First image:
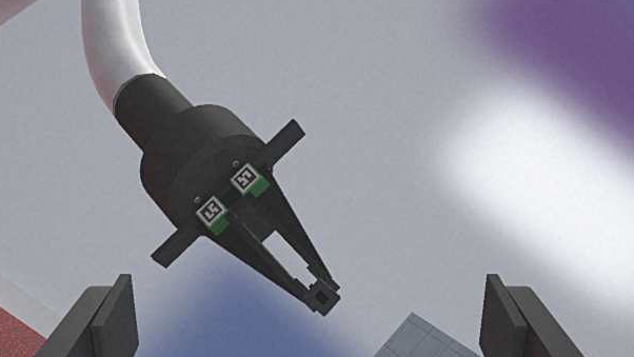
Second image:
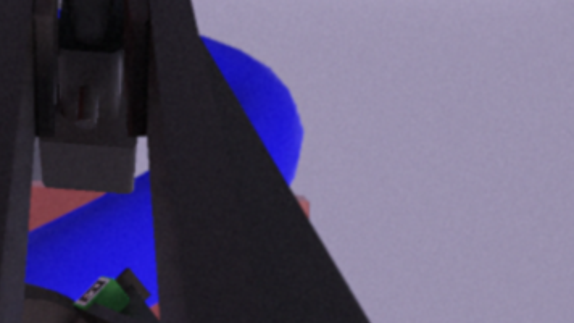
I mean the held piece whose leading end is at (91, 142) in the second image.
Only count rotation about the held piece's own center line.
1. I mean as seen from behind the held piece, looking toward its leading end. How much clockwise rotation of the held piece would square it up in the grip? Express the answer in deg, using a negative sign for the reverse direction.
-5
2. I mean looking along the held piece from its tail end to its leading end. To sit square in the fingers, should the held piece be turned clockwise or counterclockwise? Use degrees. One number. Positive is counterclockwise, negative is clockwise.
+5
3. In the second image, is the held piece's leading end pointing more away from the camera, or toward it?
away
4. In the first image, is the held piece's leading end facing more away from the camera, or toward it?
toward
